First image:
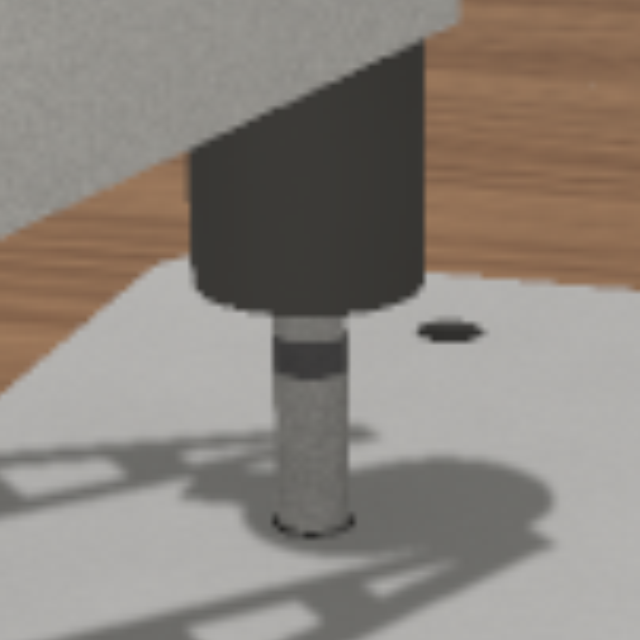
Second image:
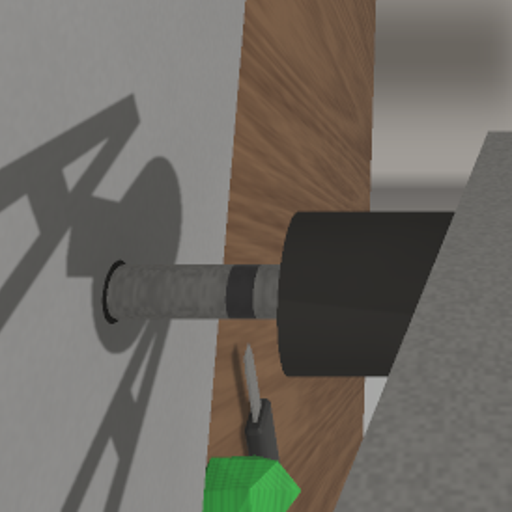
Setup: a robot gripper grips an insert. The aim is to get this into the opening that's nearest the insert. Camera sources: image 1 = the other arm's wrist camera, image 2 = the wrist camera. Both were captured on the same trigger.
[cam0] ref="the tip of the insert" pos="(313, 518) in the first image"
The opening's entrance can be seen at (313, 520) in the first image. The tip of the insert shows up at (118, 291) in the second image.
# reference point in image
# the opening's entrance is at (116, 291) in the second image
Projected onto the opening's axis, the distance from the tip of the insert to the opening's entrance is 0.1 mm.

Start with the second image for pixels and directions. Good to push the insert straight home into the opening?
Yes. It's lined up and straight, so guide it straight in.
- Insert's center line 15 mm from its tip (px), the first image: (308, 286)
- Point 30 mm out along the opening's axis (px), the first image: (302, 32)
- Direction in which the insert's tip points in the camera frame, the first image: [-0.03, 0.88, 0.48]
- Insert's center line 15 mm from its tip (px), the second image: (291, 291)
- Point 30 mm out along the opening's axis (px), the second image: (462, 291)
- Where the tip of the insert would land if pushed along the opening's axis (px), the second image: (116, 291)
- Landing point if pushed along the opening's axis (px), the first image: (313, 520)
